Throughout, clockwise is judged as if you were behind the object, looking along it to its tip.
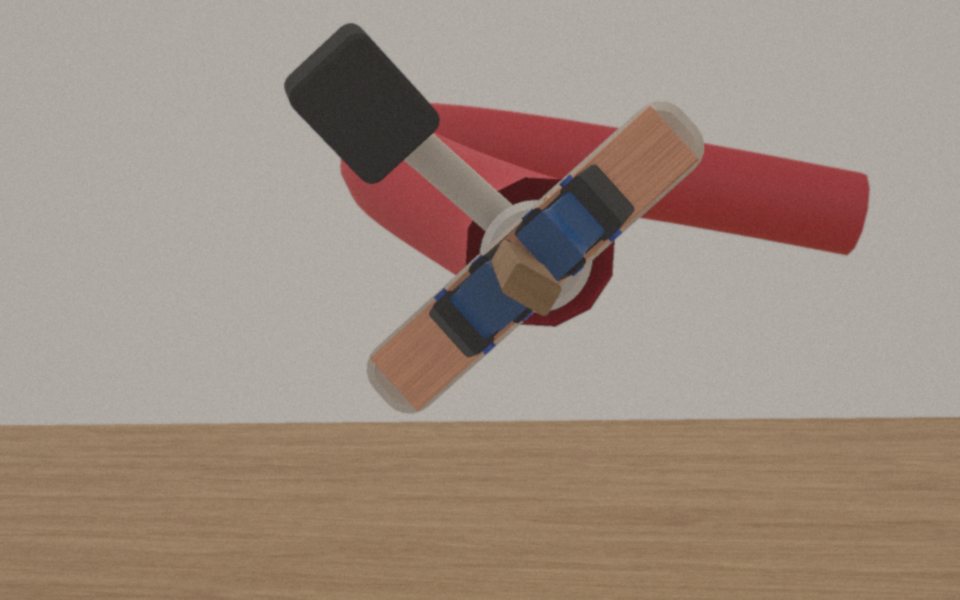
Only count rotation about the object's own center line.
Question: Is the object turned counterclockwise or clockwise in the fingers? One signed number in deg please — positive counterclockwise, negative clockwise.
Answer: -18
